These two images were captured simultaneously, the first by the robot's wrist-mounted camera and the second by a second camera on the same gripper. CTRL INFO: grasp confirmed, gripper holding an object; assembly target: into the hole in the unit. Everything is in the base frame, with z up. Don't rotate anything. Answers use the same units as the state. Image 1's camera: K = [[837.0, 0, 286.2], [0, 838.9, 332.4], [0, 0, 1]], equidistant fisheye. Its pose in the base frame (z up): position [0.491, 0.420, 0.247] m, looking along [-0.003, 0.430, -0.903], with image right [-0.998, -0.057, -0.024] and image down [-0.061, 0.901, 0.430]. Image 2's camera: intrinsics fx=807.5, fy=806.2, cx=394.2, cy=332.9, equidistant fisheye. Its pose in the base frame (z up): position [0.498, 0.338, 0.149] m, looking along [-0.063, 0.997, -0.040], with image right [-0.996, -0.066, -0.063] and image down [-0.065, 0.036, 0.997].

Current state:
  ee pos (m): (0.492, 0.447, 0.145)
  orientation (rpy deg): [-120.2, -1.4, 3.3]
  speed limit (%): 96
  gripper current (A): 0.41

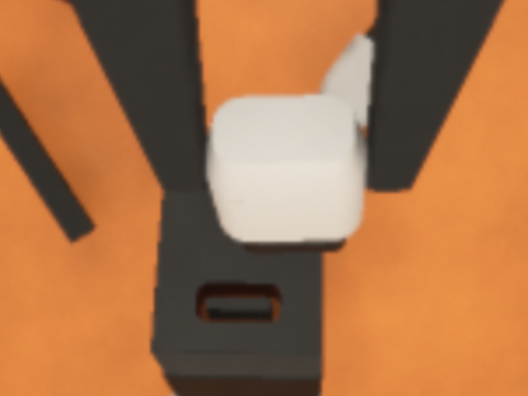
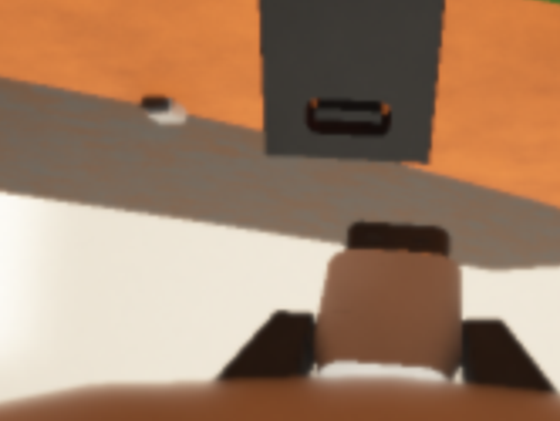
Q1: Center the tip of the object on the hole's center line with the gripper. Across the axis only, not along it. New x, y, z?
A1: (0.503, 0.447, 0.145)

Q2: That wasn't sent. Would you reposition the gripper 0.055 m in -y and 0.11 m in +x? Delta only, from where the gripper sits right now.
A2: (0.110, -0.055, 0.000)
